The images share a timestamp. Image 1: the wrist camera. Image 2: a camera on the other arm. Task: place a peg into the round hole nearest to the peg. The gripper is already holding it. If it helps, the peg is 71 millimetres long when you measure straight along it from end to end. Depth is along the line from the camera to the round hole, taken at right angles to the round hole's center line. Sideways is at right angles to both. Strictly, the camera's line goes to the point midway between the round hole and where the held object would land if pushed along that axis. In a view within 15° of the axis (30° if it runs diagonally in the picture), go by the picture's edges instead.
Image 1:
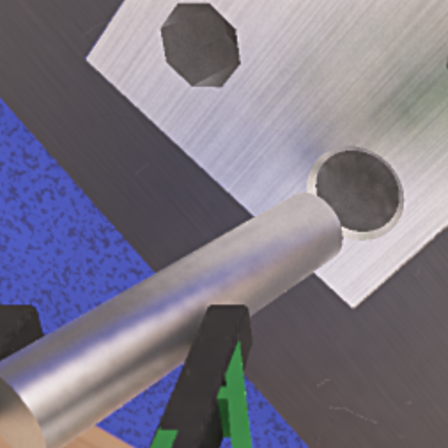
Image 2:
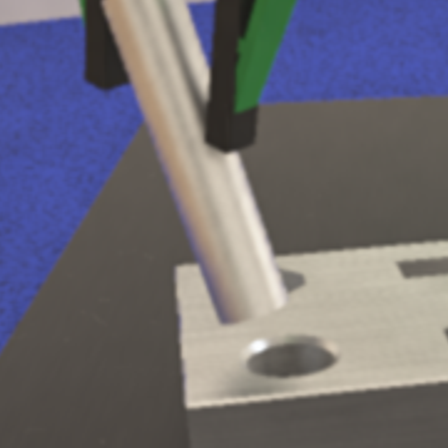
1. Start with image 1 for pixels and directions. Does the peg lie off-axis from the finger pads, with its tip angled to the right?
Yes
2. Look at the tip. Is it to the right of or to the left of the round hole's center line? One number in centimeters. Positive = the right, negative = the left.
-0.3
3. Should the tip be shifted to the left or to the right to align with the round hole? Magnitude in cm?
0.3 cm right
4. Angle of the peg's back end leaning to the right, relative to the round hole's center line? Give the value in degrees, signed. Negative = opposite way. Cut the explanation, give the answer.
-13
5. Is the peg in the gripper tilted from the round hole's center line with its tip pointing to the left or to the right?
Right
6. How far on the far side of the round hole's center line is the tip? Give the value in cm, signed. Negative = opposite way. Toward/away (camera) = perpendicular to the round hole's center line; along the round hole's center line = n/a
0.7
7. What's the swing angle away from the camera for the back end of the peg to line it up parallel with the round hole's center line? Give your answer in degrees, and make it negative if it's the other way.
-14
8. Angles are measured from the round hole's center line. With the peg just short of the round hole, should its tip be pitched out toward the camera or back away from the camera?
Back away from the camera
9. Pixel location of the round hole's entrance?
[355, 194]
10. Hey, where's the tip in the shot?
[313, 226]
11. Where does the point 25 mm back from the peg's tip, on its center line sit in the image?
[231, 278]
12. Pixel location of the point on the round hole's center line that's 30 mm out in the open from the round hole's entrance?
[306, 254]
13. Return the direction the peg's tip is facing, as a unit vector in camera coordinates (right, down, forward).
[0.54, -0.41, 0.73]
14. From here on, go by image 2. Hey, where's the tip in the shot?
[254, 311]
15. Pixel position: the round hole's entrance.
[290, 355]
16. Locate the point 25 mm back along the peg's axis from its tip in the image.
[215, 202]
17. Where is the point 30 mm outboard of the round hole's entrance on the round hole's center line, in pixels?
[281, 226]
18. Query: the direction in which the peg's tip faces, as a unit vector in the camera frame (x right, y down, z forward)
[0.32, 0.92, 0.24]
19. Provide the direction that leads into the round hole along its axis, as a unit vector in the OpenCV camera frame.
[0.05, 0.90, 0.43]
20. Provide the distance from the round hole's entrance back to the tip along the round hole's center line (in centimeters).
1.1
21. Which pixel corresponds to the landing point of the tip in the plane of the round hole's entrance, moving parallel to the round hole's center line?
[257, 355]
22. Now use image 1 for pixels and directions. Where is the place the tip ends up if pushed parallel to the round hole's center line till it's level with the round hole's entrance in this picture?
[329, 207]
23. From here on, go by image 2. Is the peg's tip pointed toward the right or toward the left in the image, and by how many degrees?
Toward the right, 15°
